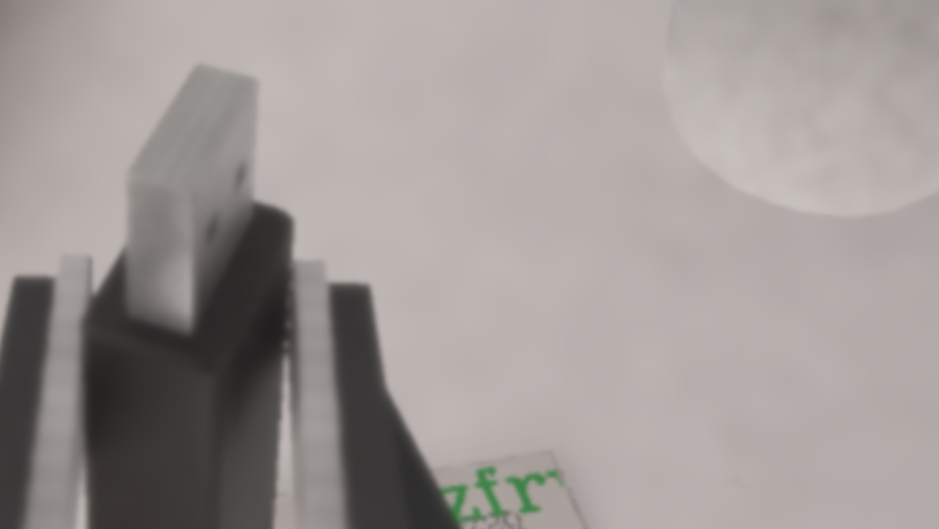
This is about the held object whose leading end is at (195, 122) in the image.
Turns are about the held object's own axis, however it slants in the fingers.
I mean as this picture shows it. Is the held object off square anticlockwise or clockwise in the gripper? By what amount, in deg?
20° clockwise

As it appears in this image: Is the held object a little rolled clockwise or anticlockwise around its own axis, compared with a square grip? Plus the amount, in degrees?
20° clockwise
